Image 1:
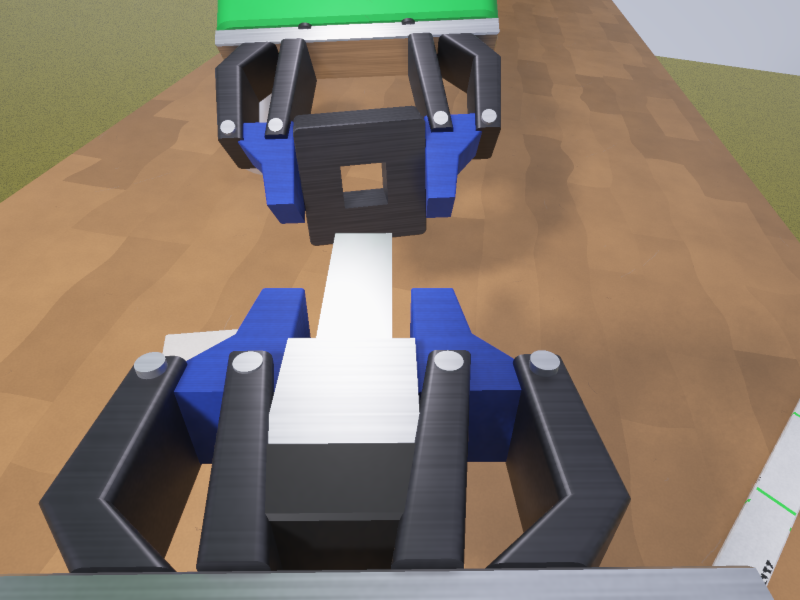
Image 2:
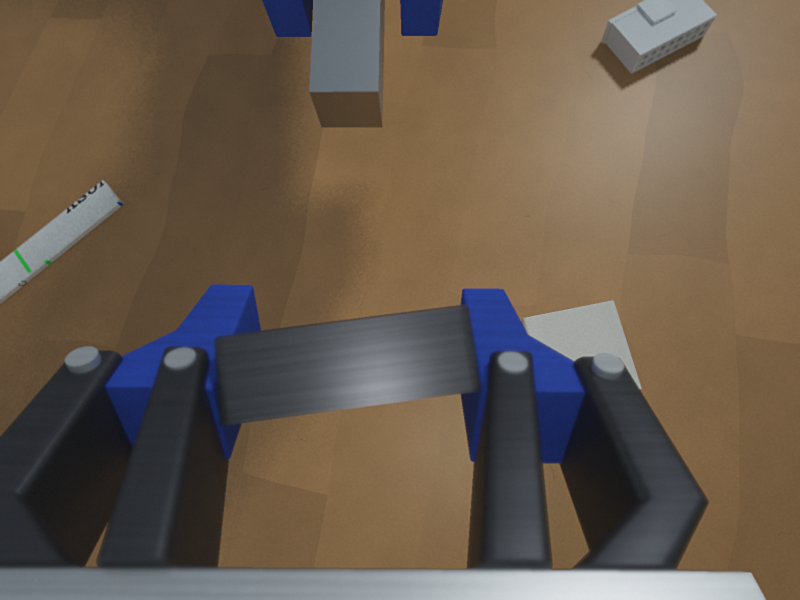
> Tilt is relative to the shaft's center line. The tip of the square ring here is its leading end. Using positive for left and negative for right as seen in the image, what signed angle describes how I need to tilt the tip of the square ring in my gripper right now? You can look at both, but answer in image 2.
-8°
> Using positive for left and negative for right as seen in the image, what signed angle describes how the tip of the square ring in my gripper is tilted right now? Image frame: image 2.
8°
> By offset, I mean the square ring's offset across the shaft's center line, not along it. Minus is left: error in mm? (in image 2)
2 mm
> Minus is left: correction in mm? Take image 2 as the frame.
-2 mm
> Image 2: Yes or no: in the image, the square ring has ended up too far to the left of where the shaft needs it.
No
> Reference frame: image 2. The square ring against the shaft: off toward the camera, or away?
away
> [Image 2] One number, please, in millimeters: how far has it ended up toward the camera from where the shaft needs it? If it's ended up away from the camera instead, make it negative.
-1 mm
